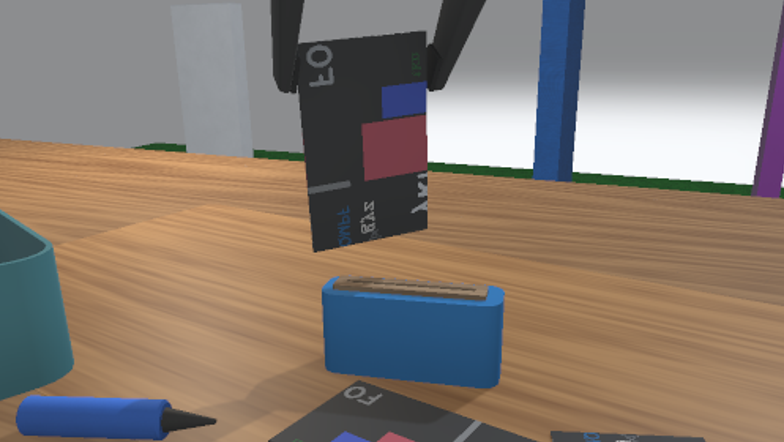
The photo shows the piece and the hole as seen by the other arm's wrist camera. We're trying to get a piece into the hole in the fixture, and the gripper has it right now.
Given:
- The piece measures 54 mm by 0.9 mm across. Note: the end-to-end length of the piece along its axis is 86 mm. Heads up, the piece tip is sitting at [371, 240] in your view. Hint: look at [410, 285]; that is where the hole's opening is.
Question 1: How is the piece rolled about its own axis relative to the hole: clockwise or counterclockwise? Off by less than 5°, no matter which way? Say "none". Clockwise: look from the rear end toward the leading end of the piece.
Counterclockwise
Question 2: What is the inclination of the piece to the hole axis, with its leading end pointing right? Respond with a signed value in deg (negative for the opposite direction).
1
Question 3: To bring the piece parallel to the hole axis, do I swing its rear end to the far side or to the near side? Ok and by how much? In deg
8° to the far side
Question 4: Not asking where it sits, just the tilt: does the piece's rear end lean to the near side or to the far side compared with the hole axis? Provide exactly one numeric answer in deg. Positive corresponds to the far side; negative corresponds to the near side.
-8
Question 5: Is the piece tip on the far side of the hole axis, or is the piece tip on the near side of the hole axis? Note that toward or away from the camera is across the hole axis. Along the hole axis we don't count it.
Far side
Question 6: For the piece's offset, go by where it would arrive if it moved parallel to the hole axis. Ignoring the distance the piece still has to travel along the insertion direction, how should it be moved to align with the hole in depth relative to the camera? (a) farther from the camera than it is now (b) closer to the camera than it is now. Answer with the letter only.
b
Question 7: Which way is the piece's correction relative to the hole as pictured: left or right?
Right
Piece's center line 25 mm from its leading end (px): [369, 187]
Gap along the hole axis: 14.6 mm
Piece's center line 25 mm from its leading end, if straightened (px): [370, 184]
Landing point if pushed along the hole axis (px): [372, 271]
